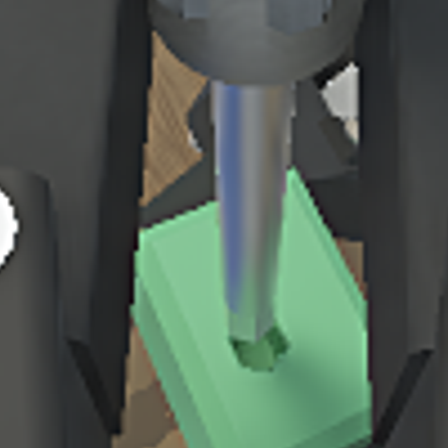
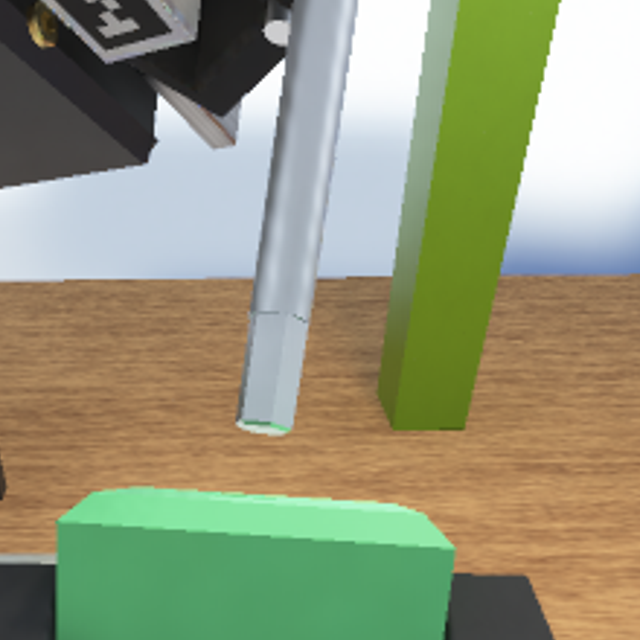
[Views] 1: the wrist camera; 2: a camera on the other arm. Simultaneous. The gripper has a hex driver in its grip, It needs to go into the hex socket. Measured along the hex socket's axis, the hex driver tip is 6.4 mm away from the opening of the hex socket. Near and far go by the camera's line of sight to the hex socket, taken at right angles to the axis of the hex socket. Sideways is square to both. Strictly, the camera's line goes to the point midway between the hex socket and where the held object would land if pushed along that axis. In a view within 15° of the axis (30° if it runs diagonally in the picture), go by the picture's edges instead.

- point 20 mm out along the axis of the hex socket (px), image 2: x=255, y=270
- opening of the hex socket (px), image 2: x=241, y=496

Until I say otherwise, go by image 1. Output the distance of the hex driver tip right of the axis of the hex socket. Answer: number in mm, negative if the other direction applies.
-2.2
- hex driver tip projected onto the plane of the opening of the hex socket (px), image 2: x=258, y=496
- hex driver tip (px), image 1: x=248, y=318
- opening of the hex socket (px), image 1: x=258, y=342
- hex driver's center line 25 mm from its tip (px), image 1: x=250, y=235
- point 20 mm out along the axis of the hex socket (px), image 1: x=287, y=289
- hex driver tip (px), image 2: x=262, y=429

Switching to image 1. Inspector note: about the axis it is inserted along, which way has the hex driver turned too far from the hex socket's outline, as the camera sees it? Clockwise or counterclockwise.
clockwise
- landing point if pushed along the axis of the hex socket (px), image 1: x=241, y=334
